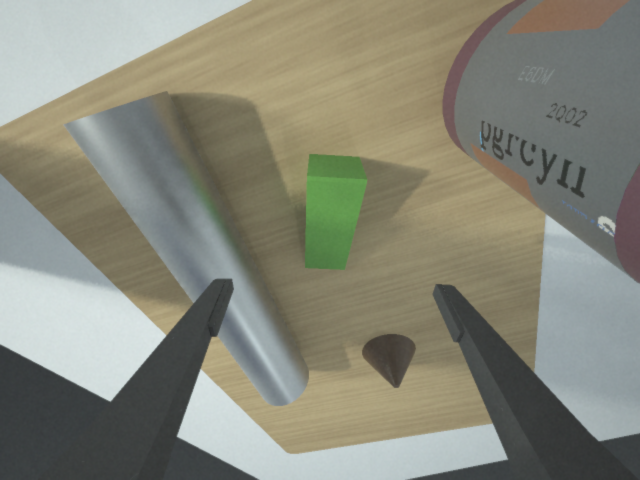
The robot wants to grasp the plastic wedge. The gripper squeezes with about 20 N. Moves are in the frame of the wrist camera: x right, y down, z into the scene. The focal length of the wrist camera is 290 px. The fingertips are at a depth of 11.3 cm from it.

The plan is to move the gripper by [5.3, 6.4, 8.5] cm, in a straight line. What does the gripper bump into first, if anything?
Nothing

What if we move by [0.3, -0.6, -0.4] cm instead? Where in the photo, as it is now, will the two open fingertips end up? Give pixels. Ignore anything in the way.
[238, 267] and [445, 273]

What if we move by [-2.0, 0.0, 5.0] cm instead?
[225, 269] and [364, 273]

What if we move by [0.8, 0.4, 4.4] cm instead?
[271, 277] and [416, 281]

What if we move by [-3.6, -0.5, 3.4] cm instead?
[181, 263] and [335, 267]

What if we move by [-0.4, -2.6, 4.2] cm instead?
[249, 221] and [395, 226]

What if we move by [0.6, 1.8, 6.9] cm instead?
[275, 295] and [399, 298]

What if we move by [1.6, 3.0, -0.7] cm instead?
[272, 367] and [485, 372]
